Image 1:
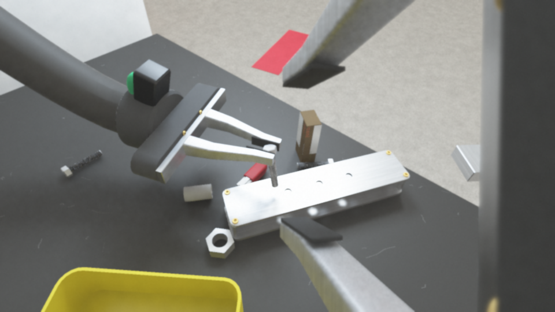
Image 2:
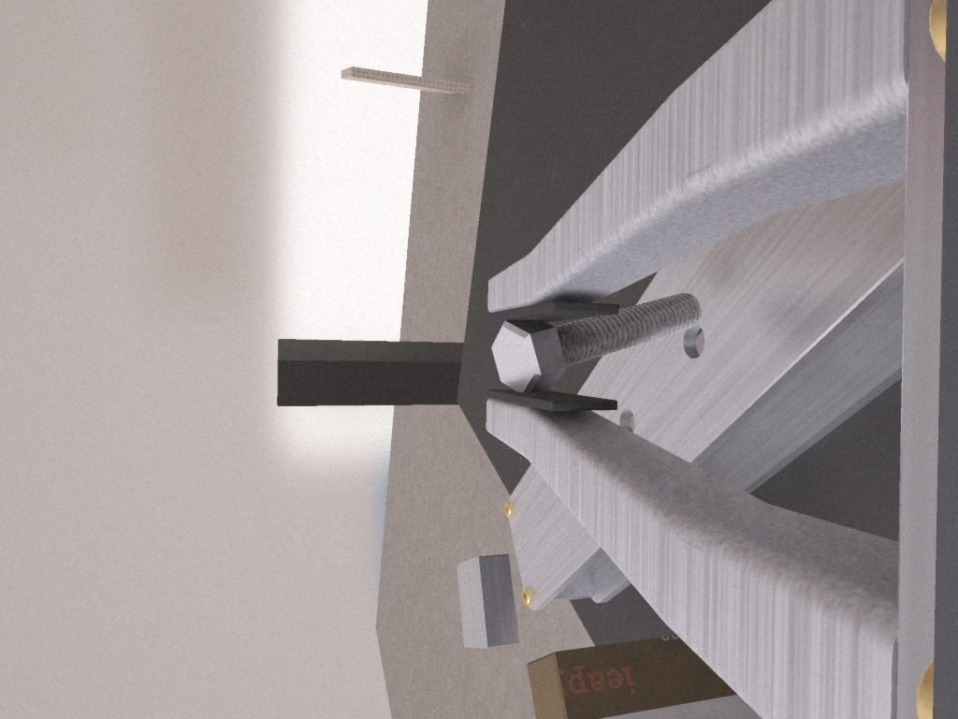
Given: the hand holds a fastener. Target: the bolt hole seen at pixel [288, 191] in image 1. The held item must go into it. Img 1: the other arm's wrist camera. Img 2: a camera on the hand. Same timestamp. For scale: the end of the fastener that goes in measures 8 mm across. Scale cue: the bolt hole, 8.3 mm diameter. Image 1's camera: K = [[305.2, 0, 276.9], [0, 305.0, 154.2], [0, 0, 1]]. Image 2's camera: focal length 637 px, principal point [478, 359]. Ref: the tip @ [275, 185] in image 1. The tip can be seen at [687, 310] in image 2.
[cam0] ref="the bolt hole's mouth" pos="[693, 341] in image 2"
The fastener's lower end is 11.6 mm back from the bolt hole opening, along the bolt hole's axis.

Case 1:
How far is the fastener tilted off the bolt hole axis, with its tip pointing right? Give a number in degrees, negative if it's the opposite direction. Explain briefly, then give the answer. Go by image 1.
Tip at [275, 185]
30 mm back along its center line: [271, 161]
If it were straight, that would be at [276, 167]
The difference has a component of 5.4 px left
At about 0.99 px/mm, that's 5.4 / 0.99 = 5.5 mm
Its rear end leans asin(5.5 / 30) = 11° that way, so its tip points right
Final answer: +11
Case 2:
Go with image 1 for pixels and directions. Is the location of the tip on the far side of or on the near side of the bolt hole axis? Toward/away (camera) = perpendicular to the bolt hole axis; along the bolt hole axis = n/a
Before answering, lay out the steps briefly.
Image 1: tip at [275, 185], bolt hole at [288, 191]
Image 2: tip at [687, 310], bolt hole at [693, 341]
Let g be the gap along the axis, d the offset away from image 1's camera, and s the offset to the right in image 1
s ≈ -14.6 mm
In image 1 it looks 4.0 mm out along the axis: 0.59 g + 0.81 d + 0.03 s = 4.0
In image 2 it looks 1.5 mm out along the axis: 0.81 g - 0.16 d + 0.57 s = 1.5
Solving: g = 11.5 mm, d = -2.9 mm
Final answer: near side
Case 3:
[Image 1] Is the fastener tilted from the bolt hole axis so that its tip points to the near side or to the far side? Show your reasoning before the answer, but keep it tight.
Tip at [275, 185]
30 mm back along its center line: [271, 161]
If it were straight, that would be at [276, 167]
The difference has a component of 6.5 px to the far side
At about 0.75 px/mm, that's 6.5 / 0.75 = 8.7 mm
Its rear end leans asin(8.7 / 30) = 17° that way, so its tip points to the near side
Final answer: near side
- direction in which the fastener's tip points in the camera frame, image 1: [0.12, 0.86, 0.49]
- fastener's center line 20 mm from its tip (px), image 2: [621, 329]
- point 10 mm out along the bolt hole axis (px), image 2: [657, 340]
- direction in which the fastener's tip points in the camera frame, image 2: [0.83, -0.23, 0.51]
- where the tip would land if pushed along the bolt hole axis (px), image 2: [732, 312]
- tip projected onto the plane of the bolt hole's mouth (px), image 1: [274, 192]
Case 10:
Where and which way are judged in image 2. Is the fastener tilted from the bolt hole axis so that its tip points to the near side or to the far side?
far side
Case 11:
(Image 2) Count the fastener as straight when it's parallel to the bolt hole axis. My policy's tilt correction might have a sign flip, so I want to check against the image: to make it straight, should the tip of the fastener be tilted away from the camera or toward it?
The tip should be tilted toward the camera.
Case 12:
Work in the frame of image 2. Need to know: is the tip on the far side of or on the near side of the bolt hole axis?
near side
